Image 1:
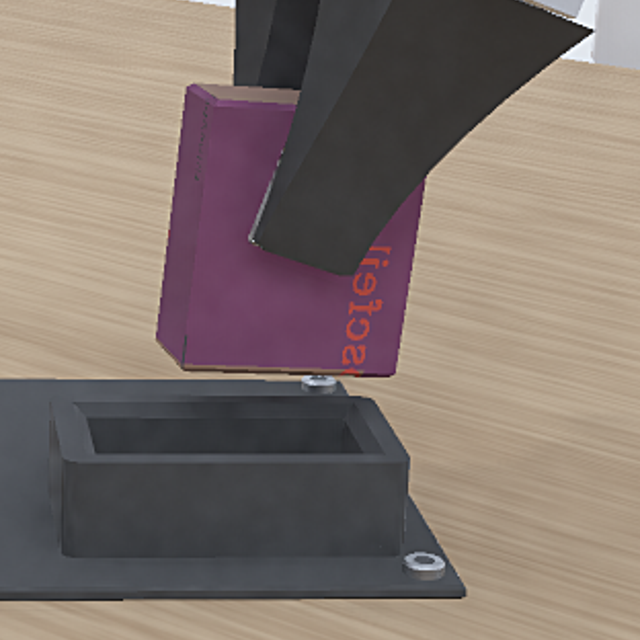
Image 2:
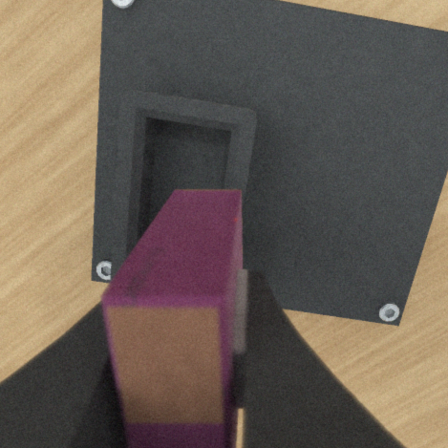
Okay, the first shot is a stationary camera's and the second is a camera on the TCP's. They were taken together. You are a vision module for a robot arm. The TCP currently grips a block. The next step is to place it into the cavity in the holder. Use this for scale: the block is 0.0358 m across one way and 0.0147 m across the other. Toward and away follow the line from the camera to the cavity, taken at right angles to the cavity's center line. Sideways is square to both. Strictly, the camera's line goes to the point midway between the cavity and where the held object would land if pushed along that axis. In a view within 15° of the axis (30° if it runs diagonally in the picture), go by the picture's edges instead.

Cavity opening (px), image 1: (225, 427)
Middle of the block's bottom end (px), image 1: (274, 362)
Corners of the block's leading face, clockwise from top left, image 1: (161, 347), (358, 354), (387, 377), (184, 371)
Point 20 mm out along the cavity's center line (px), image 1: (232, 304)
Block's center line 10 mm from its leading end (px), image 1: (282, 302)
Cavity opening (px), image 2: (178, 208)
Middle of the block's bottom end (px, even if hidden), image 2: (212, 259)
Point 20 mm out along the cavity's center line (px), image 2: (157, 236)
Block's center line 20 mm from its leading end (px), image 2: (199, 310)
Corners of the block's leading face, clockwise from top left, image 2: (180, 192), (237, 192), (240, 317), (190, 317)
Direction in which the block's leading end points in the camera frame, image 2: [0.00, -0.36, 0.93]
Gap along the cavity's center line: 7 mm
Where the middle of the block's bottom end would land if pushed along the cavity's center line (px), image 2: (215, 247)
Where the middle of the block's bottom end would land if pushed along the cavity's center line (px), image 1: (271, 406)
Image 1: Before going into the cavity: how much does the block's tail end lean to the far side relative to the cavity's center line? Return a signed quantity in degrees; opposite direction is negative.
1
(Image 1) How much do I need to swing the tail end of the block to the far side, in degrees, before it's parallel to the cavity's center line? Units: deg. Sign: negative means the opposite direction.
-1
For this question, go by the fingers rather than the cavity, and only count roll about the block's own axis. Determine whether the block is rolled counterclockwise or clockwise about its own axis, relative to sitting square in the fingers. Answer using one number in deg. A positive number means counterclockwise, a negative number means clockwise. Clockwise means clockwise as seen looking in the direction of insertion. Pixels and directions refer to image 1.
0
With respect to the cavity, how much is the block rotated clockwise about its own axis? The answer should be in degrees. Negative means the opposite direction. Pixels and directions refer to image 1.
-9
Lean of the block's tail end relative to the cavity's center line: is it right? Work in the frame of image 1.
Yes
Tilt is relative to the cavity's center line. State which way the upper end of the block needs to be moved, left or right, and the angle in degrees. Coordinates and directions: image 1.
Left, 4 degrees
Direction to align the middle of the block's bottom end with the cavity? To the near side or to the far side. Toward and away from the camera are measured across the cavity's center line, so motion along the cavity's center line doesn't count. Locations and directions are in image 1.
Near side
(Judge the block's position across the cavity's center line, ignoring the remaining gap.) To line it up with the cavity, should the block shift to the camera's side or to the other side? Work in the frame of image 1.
the camera's side
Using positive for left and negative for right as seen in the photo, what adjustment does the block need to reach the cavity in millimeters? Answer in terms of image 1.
+7 mm
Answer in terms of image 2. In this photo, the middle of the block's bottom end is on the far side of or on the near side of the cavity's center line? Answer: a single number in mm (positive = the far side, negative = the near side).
6
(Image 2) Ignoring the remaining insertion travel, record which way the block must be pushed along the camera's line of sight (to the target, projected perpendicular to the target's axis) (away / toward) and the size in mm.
Toward, 6 mm
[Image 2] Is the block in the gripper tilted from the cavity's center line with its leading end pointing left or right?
Left
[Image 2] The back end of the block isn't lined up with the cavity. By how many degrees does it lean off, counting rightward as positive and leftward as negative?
+2°
